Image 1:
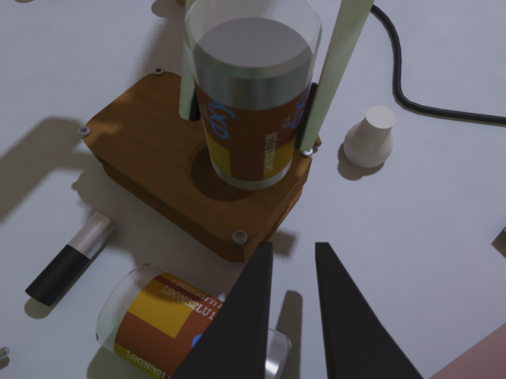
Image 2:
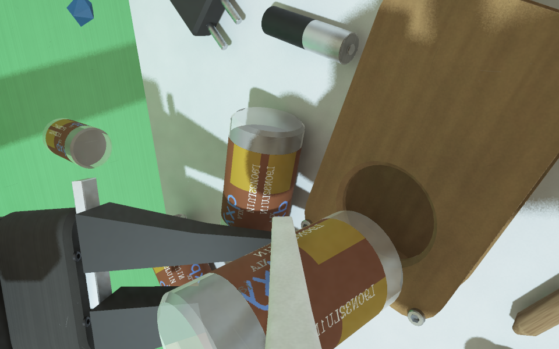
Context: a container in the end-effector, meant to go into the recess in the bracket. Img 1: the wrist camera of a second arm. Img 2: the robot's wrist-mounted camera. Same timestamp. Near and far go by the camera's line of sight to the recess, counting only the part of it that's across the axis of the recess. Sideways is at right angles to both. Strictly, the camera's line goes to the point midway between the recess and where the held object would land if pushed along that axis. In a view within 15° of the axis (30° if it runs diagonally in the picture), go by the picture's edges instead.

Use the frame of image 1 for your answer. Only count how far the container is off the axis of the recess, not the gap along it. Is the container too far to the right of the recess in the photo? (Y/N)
Y
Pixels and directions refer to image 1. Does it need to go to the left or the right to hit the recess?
left
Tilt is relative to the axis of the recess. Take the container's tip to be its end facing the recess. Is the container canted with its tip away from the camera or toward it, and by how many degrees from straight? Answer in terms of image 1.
Tip away from the camera, 6°
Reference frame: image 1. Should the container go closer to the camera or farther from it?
Farther
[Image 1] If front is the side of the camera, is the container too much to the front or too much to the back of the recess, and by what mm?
Too much to the front, 4 mm.
